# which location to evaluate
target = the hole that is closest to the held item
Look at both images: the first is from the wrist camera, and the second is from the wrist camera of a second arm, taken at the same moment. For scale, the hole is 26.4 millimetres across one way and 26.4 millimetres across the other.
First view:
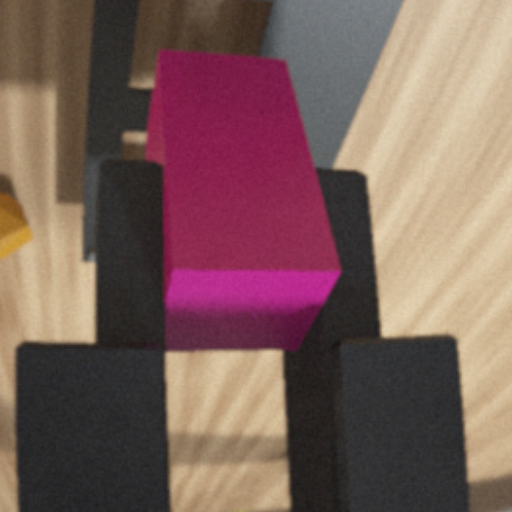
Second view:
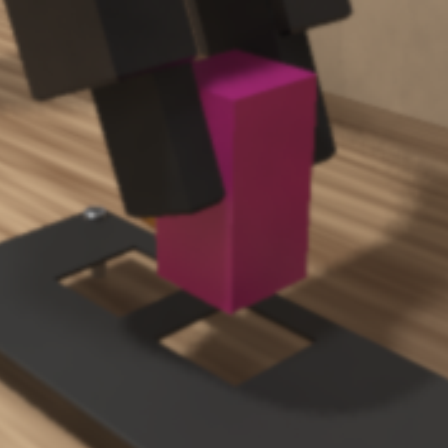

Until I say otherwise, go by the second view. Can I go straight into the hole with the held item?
Yes. It's lined up and straight, so slide it straight in.
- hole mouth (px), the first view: (198, 47)
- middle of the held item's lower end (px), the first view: (212, 102)
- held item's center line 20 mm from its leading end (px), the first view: (223, 181)
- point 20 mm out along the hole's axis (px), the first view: (206, 113)
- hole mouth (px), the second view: (235, 339)
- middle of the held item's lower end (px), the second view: (231, 276)
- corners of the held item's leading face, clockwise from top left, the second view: (157, 274), (232, 242), (306, 277), (230, 314)
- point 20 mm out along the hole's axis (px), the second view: (236, 260)
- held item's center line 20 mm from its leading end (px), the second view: (233, 192)
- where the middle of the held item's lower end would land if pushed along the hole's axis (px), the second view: (231, 341)
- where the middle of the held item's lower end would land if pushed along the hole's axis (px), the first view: (205, 47)
